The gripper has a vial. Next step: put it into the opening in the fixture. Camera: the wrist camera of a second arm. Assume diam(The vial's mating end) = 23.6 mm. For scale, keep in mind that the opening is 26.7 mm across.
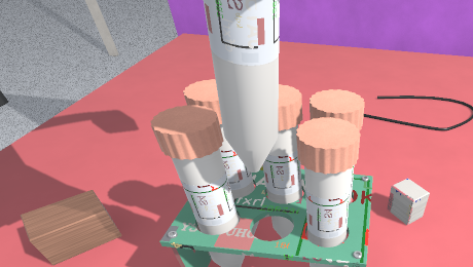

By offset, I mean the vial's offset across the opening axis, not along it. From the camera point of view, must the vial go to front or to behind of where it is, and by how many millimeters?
To behind, 3 mm
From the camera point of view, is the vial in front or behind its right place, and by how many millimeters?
In front, 3 mm
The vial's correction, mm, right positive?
4 mm
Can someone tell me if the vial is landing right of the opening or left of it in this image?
It's landing left of it.
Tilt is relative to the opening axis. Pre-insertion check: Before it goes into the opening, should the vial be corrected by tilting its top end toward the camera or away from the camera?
Its top end should be tilted 9.8° away from the camera.
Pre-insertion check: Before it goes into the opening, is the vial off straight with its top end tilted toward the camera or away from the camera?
Its top end is tilted 9.8° toward the camera.
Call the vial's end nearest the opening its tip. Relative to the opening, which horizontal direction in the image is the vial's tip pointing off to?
Left
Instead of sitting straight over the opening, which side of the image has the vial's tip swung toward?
Left
